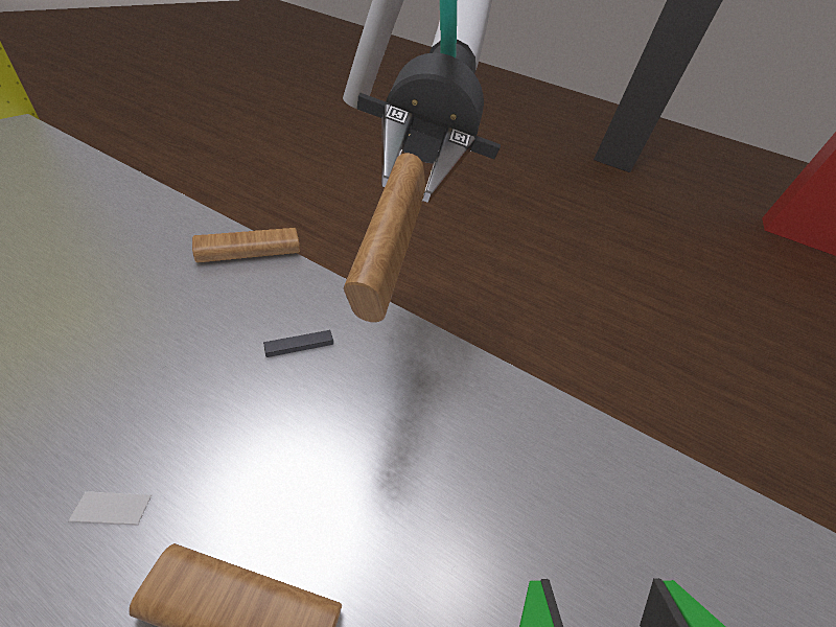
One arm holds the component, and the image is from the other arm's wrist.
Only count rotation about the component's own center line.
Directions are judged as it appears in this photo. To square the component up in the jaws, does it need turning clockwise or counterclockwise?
Clockwise
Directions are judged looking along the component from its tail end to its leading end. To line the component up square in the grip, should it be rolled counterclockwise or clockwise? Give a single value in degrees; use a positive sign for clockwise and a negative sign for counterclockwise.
-20
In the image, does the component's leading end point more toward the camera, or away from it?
Toward
